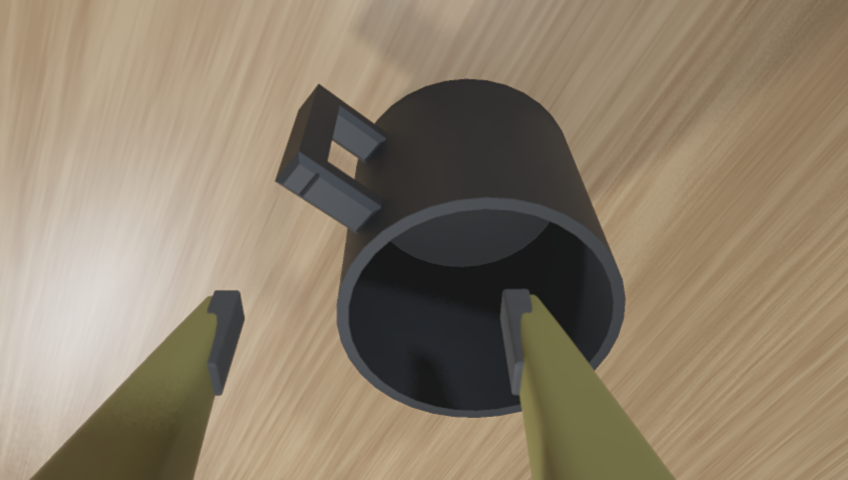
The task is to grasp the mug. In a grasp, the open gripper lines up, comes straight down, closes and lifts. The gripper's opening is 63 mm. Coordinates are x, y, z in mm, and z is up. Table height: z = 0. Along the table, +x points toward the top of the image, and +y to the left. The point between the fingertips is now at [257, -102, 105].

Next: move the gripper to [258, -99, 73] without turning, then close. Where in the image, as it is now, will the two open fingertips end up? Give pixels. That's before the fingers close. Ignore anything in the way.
[257, 229] and [479, 229]

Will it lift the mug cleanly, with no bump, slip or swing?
Yes
